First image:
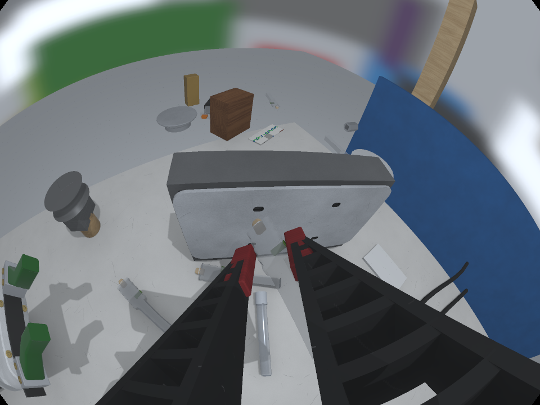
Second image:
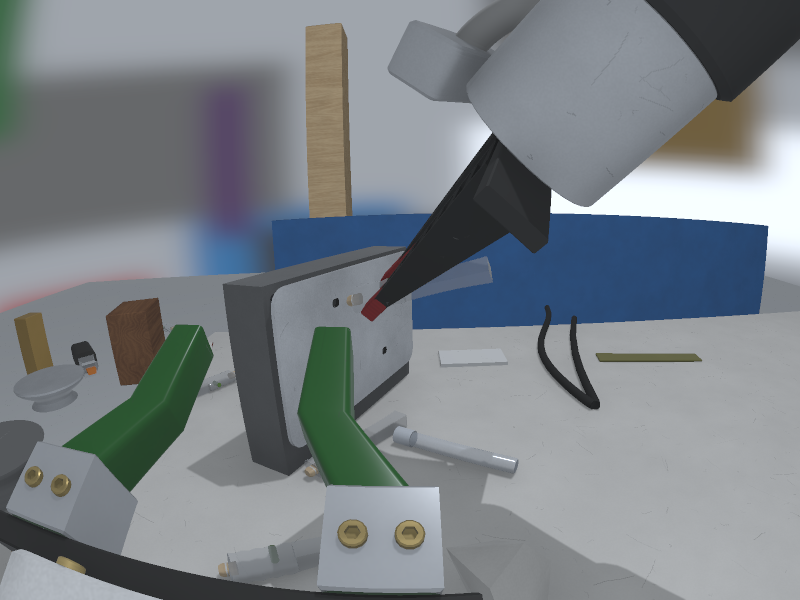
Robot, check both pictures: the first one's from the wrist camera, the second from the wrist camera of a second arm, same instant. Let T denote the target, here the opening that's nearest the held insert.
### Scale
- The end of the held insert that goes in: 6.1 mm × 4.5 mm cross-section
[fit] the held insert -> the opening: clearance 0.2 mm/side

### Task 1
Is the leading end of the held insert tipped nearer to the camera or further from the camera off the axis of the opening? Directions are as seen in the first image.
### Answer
further

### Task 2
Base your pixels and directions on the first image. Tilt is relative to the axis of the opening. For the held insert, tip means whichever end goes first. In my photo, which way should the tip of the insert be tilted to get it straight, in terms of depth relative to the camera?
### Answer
Toward the camera

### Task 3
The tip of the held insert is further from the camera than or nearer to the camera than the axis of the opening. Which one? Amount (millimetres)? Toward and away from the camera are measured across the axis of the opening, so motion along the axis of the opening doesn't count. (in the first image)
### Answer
3.0 mm nearer

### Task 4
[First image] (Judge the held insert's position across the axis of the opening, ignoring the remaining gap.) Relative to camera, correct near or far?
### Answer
Far

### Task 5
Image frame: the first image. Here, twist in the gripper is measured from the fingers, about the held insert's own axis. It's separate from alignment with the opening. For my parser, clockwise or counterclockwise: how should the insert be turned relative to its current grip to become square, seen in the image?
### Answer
clockwise

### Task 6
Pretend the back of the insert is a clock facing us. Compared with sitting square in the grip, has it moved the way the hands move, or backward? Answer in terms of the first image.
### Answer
It has moved backward, 18°.

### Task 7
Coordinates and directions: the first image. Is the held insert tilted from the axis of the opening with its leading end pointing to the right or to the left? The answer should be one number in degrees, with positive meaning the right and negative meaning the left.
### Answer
-13

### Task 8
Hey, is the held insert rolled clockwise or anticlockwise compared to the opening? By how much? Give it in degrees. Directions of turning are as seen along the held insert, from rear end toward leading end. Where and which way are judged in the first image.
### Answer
42° anticlockwise

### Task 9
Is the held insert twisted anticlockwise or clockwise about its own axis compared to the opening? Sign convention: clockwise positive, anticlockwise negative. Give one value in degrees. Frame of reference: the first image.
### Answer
-42
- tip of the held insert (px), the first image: (256,221)
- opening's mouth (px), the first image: (258,209)
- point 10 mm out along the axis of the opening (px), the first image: (261,222)
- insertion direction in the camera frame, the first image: [-0.18, -0.78, 0.60]
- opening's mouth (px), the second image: (335,302)
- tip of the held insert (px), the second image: (348,301)
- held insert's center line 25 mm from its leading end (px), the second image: (390,291)
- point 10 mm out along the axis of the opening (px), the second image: (350,304)
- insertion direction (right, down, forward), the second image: [-0.90, -0.07, 0.43]
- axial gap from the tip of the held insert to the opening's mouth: 10.4 mm
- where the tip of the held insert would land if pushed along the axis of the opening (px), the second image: (332,300)
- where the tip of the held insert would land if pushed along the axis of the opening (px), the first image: (253,207)
